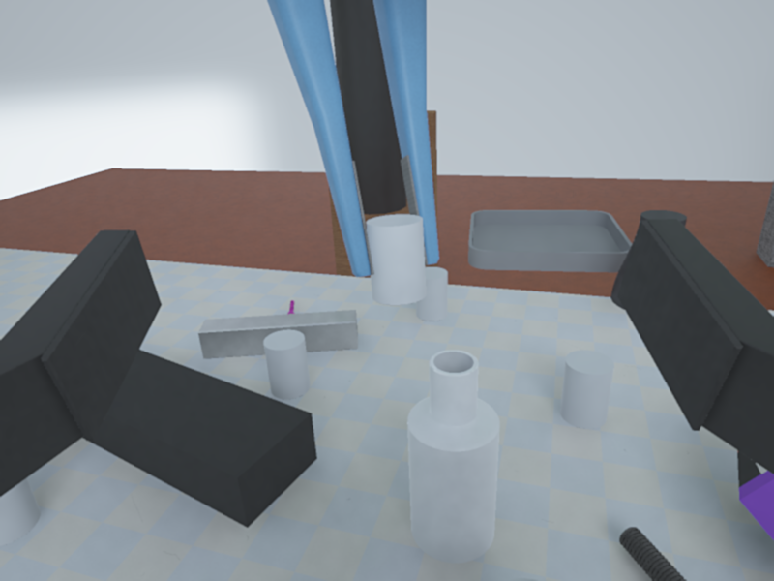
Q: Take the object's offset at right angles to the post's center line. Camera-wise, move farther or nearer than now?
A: Nearer
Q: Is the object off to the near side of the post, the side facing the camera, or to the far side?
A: far
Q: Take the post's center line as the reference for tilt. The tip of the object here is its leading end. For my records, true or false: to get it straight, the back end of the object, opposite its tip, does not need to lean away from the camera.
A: True
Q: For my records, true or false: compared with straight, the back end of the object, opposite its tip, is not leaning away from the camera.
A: False
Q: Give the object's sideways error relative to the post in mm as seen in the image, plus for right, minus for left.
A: -17.7 mm
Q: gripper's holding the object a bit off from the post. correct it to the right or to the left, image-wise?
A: to the right
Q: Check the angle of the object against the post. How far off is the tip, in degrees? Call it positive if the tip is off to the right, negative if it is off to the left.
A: +2°
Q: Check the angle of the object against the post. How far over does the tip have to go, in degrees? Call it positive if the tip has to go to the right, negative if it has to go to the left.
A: -2°
